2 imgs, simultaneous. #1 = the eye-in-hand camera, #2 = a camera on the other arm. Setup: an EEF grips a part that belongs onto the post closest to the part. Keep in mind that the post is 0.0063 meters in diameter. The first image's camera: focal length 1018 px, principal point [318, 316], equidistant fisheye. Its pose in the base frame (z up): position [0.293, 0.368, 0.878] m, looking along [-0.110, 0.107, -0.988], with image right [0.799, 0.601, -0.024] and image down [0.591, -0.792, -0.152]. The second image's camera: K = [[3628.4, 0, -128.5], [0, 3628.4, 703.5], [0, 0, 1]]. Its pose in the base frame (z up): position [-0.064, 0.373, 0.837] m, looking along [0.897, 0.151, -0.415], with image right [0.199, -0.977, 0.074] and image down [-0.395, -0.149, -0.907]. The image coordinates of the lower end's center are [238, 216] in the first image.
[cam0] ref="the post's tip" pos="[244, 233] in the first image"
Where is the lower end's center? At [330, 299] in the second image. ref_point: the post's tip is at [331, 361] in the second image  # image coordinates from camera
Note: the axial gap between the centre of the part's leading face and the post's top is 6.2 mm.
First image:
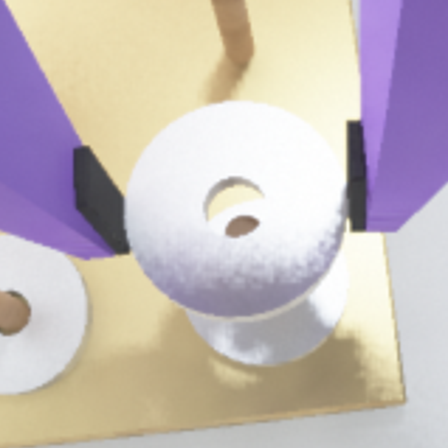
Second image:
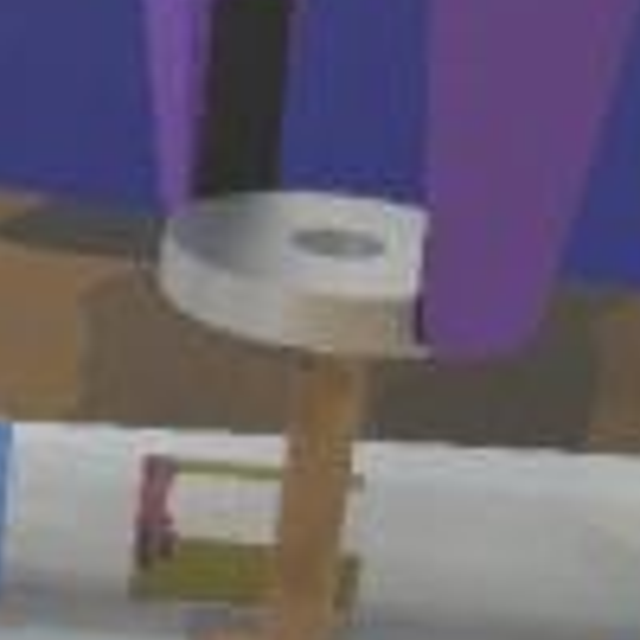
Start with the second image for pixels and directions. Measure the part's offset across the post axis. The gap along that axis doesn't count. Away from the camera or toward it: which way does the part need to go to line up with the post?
away

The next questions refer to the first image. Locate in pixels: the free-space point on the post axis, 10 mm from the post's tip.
[237, 217]

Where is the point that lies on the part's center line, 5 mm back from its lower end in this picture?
[235, 207]

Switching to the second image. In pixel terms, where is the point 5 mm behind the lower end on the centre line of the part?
[337, 246]

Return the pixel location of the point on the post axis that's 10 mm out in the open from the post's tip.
[345, 257]

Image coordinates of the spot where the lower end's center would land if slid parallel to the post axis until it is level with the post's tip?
[322, 362]

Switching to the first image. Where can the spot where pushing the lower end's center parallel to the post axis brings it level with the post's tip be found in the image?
[242, 226]
